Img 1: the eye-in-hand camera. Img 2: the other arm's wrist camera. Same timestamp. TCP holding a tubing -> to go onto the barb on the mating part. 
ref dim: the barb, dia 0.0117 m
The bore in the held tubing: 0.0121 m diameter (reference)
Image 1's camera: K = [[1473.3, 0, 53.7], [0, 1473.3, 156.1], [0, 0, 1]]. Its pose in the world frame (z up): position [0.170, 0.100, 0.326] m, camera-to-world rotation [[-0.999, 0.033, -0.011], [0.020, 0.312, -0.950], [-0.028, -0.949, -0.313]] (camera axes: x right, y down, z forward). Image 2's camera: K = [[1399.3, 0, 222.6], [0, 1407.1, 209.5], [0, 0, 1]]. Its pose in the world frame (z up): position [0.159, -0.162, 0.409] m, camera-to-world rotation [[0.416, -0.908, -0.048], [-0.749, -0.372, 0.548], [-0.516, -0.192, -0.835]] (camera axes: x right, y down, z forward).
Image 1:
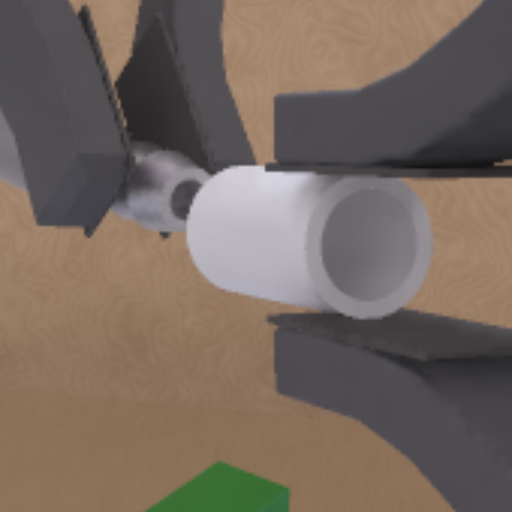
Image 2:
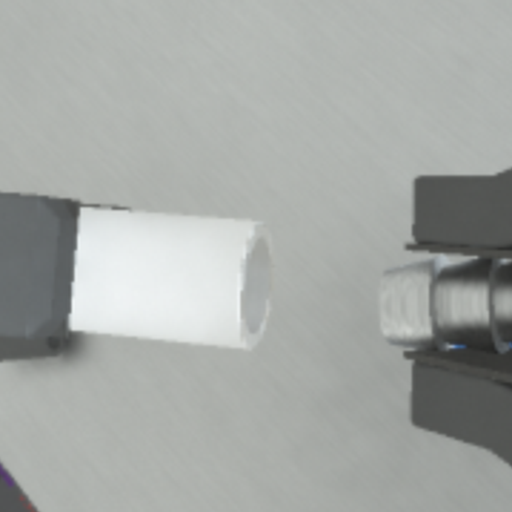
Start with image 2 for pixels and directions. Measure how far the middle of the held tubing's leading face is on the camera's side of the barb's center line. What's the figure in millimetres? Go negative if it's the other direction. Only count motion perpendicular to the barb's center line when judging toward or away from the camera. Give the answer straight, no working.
0
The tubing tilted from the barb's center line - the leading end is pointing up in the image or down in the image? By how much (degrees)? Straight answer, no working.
7 degrees down
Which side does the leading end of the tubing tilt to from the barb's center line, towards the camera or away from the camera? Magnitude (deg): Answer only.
10 degrees away
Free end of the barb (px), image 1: (188, 199)
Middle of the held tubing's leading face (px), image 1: (242, 229)
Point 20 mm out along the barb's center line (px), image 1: (274, 232)
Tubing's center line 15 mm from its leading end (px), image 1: (303, 236)
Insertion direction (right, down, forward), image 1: [-0.46, -0.18, 0.87]
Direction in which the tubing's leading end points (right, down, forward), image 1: [-0.35, -0.01, 0.94]
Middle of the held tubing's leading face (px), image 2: (257, 285)
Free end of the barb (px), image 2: (391, 306)
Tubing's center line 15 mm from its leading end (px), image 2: (144, 274)
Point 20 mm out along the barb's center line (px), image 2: (240, 310)
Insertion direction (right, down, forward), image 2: [0.90, -0.06, -0.44]
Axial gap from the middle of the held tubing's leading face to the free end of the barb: 17 mm
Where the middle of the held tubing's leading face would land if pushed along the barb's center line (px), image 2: (390, 280)
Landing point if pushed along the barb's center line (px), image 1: (169, 200)
